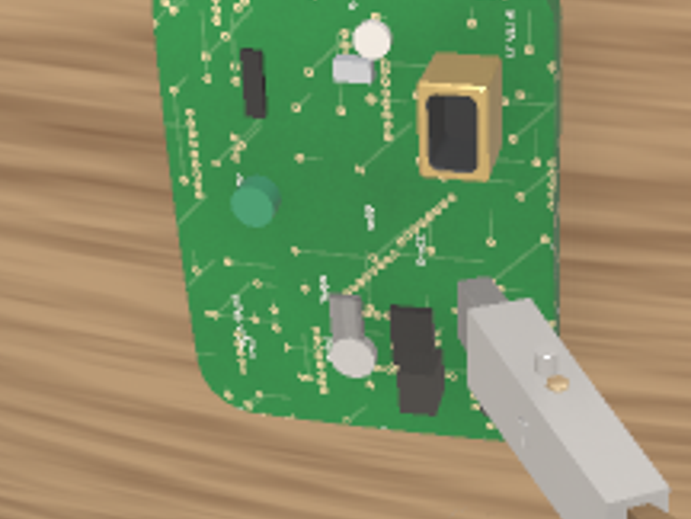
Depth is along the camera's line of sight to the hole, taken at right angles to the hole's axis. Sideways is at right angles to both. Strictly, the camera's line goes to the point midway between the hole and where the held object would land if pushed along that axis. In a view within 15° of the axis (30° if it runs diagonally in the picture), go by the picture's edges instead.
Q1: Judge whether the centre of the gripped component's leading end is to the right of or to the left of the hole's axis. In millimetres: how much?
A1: Right, 10.9 mm
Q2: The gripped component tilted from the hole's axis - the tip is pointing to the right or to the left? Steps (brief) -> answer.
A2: Tip at (473, 306)
30 mm back along its center line: (562, 431)
If it were straight, that would be at (427, 443)
The difference has a component of 121.7 px to the right
At about 8.55 px/mm, that's 121.7 / 8.55 = 14.2 mm
Its tail end leans asin(14.2 / 30) = 28° that way, so its tip points to the left
=> Left
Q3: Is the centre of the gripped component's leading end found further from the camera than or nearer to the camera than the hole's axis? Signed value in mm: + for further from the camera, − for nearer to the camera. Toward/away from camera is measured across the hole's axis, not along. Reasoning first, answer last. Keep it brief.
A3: Tip at (473, 306), hole at (452, 134)
Gap along the axis ≈ 2.1 mm
Pushed straight in, it lands at (476, 298)
Its miss has a component of 142.8 px further from the camera
Scale that way ≈ 6.42 px/mm
Offset = 142.8 / 6.42 = 22.2 mm
=> 22.2
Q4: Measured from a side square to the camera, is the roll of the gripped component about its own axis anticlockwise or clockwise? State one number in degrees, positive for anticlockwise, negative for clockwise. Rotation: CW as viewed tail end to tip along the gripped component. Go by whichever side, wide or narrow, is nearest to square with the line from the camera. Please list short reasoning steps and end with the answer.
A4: Across its tip, its midline runs from (457, 309) to (489, 303)
Square to the camera, that would run from (459, 316) to (487, 296)
So it's rolled about 29° clockwise
=> -29
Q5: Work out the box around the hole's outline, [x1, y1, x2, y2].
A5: [427, 94, 476, 172]
